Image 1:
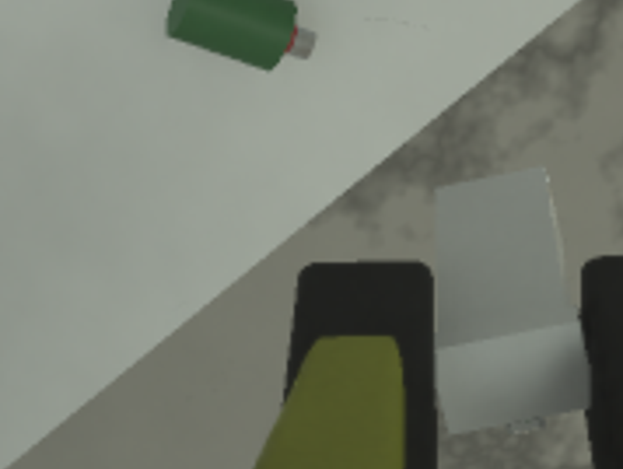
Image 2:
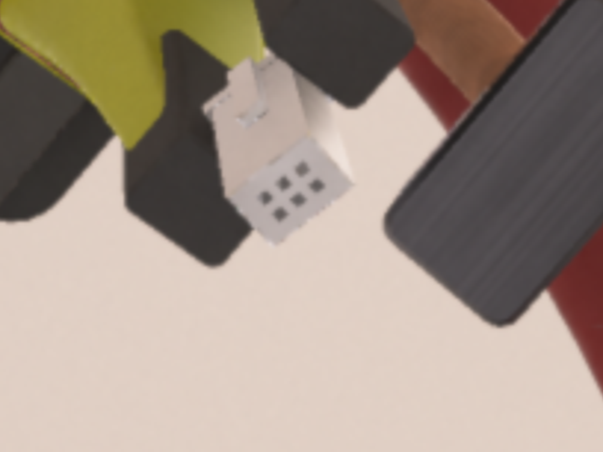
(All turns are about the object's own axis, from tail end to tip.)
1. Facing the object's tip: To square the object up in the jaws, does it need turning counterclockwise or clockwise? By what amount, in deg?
12 degrees counterclockwise
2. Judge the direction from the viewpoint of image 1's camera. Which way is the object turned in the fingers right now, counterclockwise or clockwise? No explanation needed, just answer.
counterclockwise
